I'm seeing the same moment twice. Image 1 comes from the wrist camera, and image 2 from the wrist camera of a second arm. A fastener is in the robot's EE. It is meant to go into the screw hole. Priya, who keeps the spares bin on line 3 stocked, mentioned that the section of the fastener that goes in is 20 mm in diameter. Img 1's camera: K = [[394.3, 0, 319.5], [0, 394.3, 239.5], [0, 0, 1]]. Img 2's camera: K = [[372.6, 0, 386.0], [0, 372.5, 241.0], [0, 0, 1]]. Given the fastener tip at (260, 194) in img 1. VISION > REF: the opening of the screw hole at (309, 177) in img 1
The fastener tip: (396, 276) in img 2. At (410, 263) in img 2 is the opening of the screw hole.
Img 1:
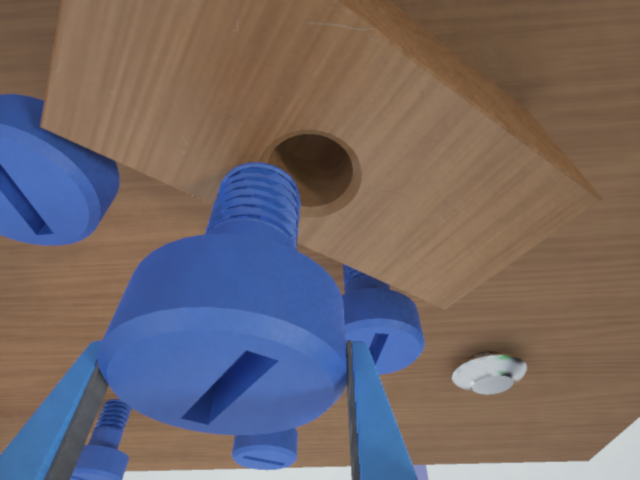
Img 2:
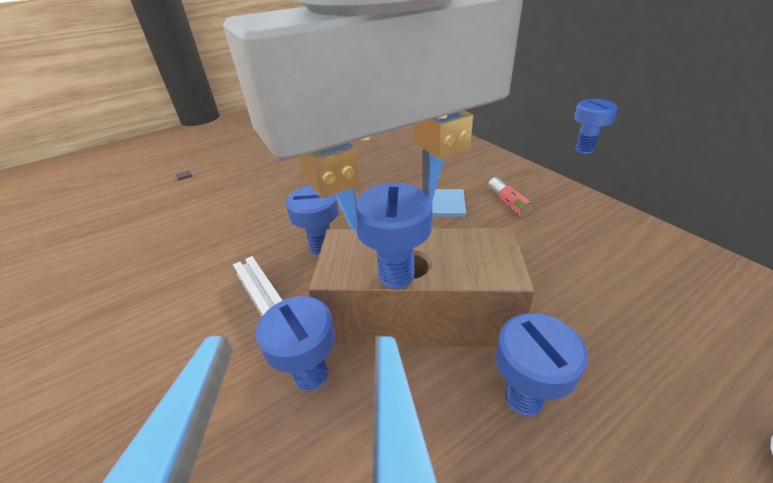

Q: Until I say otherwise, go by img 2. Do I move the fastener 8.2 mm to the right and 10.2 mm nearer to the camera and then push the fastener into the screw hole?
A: No. That move goes the wrong way. Move the fastener 8.2 mm to the right and 10.2 mm further from the camera. Then push it straight in.
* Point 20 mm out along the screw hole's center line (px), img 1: (307, 234)
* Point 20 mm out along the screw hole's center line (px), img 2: (409, 237)
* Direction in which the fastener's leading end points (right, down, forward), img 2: [0.06, 0.77, 0.63]
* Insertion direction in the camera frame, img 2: [0.06, 0.77, 0.63]
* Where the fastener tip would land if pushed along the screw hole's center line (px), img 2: (396, 276)
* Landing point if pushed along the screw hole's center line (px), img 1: (260, 194)
